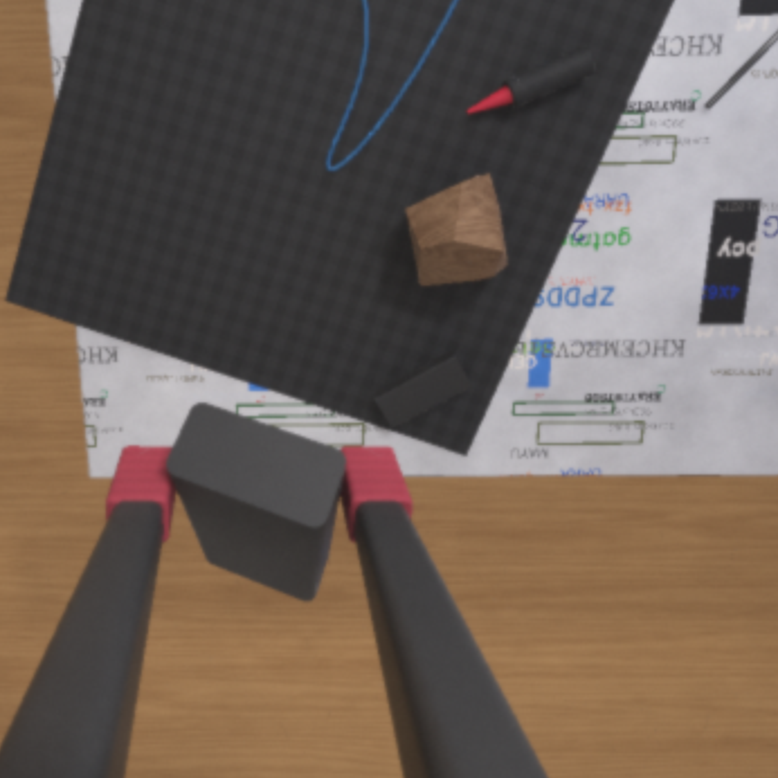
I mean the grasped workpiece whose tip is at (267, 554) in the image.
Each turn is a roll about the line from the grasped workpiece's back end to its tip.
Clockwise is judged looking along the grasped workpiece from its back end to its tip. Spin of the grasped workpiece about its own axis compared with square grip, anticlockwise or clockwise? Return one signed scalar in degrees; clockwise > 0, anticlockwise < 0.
22
